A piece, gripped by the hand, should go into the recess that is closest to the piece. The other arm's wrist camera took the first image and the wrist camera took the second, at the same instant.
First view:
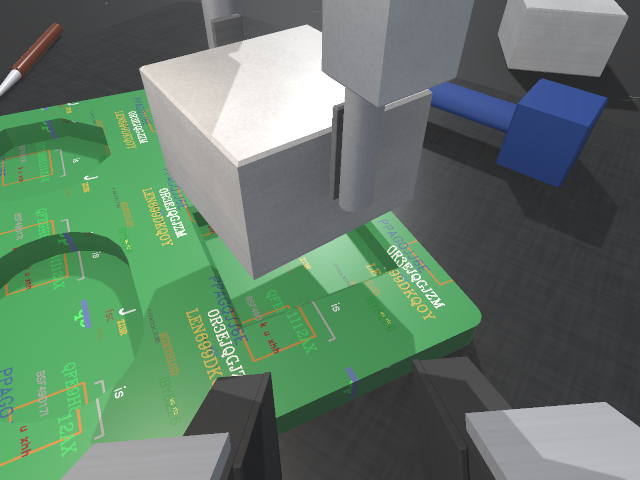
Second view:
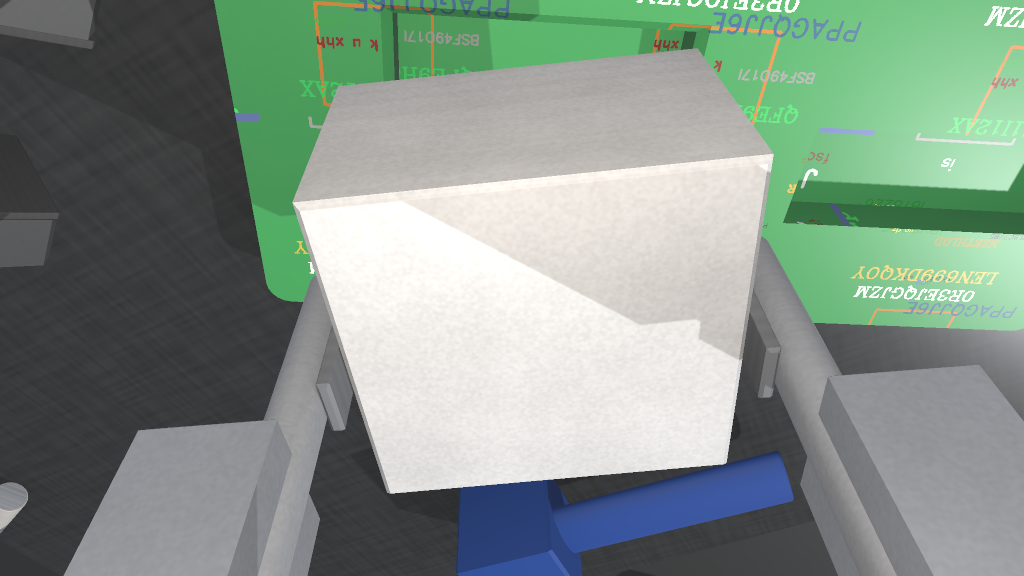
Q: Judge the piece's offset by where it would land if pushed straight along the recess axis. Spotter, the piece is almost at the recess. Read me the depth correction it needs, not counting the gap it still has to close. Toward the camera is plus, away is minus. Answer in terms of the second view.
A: -2.1 mm
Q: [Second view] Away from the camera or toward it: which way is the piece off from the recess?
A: toward
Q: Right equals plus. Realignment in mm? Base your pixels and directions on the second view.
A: 1.6 mm
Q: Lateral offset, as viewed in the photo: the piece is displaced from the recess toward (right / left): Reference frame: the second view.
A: Left
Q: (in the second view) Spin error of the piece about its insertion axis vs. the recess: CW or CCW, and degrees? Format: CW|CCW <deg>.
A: CCW 9.2
